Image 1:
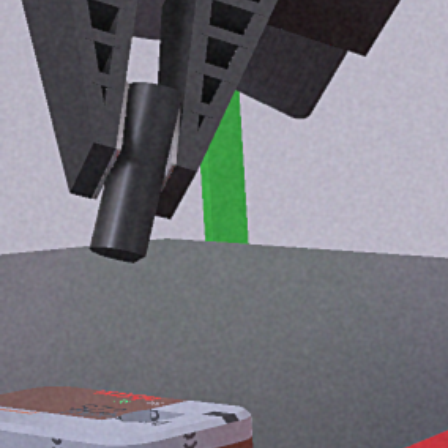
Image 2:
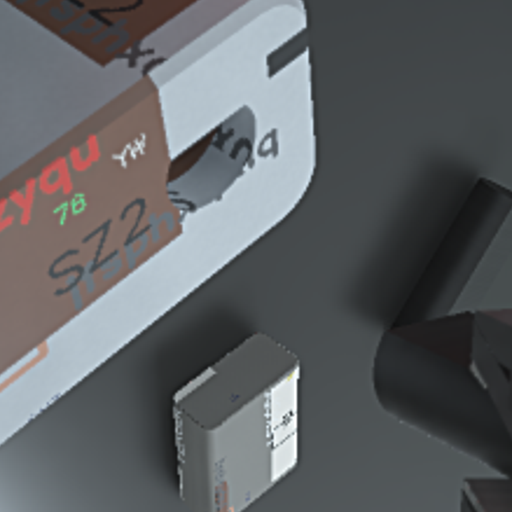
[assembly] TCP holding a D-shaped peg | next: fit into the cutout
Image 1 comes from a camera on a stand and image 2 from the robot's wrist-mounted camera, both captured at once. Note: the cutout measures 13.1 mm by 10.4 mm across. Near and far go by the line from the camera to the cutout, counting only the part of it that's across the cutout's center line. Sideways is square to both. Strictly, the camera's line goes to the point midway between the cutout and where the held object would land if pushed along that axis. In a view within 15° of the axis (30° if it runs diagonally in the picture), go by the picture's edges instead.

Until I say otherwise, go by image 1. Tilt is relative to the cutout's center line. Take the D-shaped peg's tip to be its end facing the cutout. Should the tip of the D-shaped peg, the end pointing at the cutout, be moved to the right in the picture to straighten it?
Yes
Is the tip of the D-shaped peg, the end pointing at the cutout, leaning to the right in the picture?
No
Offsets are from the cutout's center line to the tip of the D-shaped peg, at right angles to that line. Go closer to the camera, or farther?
Closer.
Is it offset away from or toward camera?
Away
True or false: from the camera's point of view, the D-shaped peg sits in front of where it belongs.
False
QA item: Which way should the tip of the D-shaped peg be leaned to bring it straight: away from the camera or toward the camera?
The tip should be leaned 15.3° away from the camera.
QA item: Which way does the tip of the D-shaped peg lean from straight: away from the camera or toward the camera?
The tip leans 15.3° toward the camera.
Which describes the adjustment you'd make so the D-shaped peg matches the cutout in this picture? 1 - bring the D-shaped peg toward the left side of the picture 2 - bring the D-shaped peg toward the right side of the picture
2
